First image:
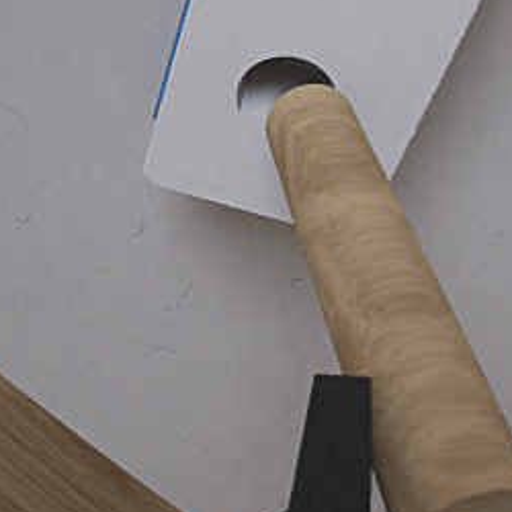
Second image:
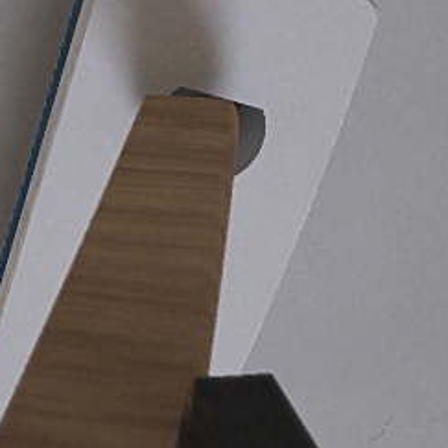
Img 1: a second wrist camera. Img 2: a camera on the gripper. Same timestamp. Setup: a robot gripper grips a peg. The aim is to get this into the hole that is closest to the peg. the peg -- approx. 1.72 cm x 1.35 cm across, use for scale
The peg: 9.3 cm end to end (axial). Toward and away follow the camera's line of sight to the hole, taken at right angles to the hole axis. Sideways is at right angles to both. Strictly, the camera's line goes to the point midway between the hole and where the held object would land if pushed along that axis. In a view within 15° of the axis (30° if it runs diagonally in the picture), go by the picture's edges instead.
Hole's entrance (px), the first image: (286, 99)
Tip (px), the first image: (310, 124)
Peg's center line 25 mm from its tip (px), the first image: (339, 197)
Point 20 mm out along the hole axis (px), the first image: (279, 163)
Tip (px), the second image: (187, 124)
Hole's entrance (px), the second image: (211, 130)
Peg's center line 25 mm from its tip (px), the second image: (169, 193)
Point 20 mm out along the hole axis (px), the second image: (233, 169)
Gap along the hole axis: 4.3 mm
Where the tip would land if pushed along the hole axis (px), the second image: (184, 117)
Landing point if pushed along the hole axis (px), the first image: (311, 111)

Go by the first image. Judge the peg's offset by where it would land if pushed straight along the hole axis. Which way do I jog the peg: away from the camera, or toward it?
toward

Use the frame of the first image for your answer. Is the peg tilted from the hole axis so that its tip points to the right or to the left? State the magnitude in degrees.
13° left

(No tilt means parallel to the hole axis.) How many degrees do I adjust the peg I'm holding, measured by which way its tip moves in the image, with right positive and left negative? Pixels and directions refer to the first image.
13°

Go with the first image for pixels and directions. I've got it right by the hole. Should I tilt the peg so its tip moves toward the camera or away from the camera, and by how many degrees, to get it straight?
Tip toward the camera, 7°

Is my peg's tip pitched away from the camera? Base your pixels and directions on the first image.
Yes.

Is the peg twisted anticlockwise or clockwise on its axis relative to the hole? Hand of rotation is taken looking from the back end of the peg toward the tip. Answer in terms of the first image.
Anticlockwise

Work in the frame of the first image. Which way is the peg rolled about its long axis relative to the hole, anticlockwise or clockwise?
Anticlockwise
